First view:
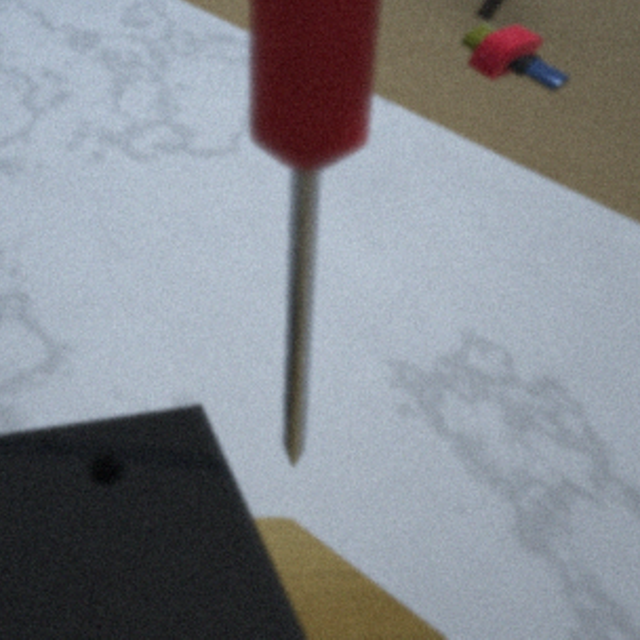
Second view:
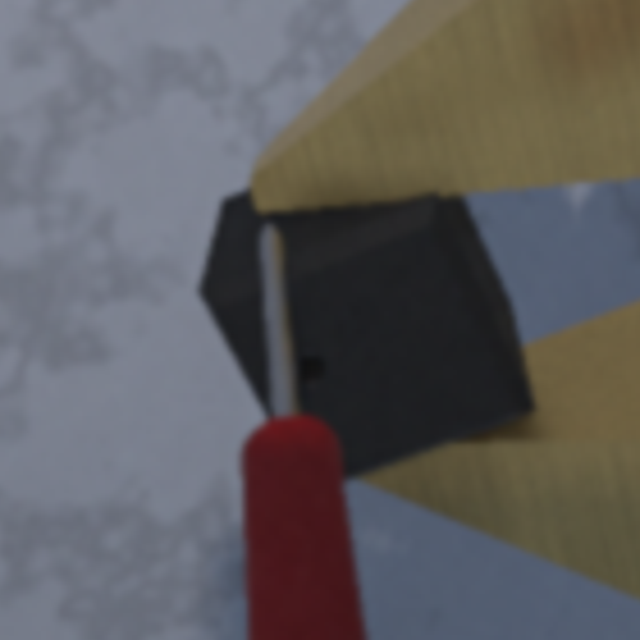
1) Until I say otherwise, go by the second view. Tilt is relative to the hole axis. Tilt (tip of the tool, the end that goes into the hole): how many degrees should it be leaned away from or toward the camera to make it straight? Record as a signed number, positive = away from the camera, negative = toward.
4.0°
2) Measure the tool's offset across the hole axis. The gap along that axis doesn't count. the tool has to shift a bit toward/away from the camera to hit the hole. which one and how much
away, 15.3 mm
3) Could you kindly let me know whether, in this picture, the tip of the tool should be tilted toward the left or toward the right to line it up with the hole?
The tip should be tilted toward the right.
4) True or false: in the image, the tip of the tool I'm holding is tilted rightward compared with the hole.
False
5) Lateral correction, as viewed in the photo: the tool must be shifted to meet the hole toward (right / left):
Right
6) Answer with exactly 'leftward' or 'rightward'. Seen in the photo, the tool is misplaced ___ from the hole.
leftward
